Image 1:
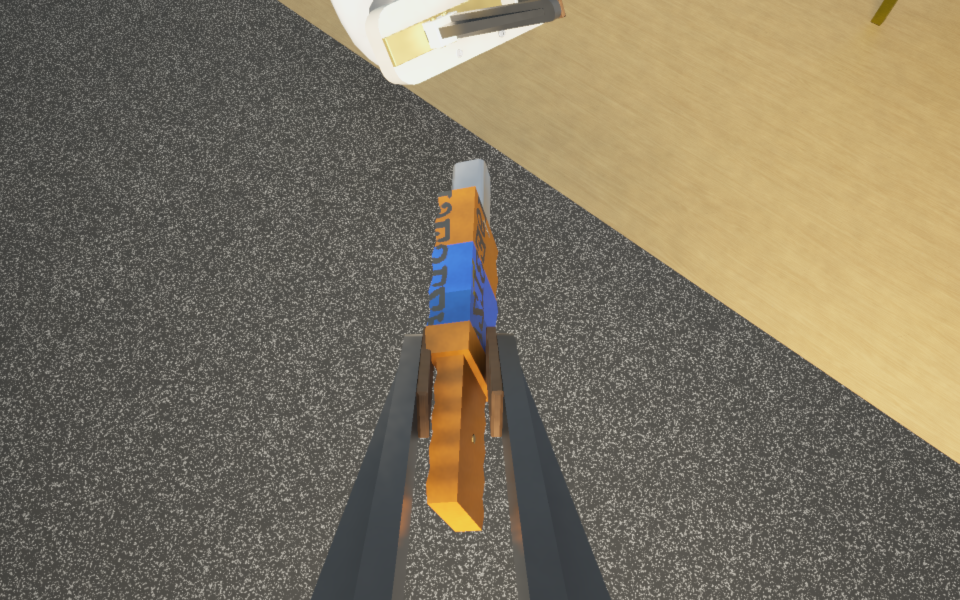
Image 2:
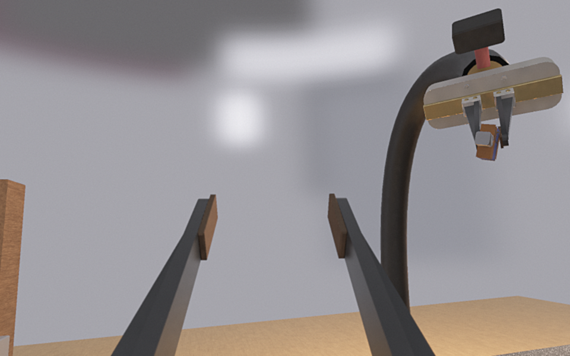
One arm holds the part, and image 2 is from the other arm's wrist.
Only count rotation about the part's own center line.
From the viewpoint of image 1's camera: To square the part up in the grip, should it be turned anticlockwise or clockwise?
Clockwise
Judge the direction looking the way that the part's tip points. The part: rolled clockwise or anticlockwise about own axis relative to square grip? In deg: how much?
16 deg anticlockwise
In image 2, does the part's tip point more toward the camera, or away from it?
Toward
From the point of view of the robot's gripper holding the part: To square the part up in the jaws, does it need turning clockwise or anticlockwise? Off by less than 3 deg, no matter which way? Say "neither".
Clockwise
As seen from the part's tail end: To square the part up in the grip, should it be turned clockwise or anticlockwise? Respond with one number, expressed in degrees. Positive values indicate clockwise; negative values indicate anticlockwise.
+16
